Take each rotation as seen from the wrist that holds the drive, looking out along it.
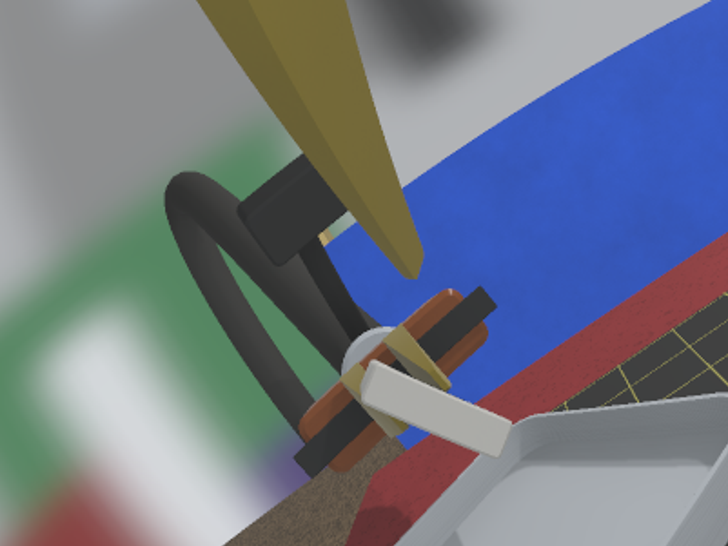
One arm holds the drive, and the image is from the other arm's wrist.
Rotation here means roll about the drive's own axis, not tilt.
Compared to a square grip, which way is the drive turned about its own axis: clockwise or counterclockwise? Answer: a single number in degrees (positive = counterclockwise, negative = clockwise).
-25

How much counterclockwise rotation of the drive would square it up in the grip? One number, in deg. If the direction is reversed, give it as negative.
+25
